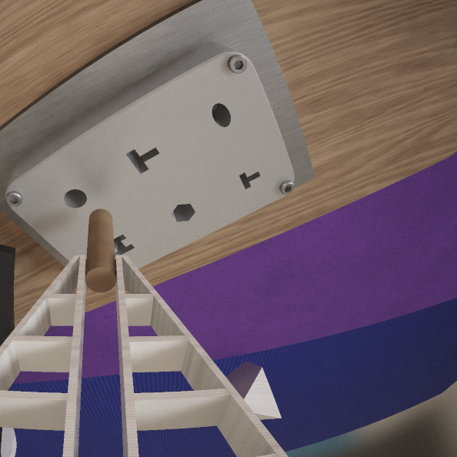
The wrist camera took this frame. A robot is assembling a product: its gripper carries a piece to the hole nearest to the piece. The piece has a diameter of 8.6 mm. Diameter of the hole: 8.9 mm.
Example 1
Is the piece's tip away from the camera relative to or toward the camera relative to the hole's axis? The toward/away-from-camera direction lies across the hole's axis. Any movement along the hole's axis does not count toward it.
Away
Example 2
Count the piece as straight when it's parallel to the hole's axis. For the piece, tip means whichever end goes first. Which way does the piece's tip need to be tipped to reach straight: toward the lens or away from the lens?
Toward the lens, by 13°.
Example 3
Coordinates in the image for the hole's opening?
(75, 198)
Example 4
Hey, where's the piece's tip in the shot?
(100, 219)
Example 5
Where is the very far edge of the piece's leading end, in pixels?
(100, 229)
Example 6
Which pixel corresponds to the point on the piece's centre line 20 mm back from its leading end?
(100, 247)
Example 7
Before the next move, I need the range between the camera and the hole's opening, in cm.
14.0 cm
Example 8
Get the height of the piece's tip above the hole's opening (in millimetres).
10.9
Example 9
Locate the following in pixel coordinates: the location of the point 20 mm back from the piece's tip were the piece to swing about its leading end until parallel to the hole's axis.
(103, 258)
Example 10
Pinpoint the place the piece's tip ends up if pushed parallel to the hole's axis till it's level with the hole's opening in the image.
(99, 201)
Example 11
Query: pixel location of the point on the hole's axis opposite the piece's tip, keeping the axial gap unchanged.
(75, 216)
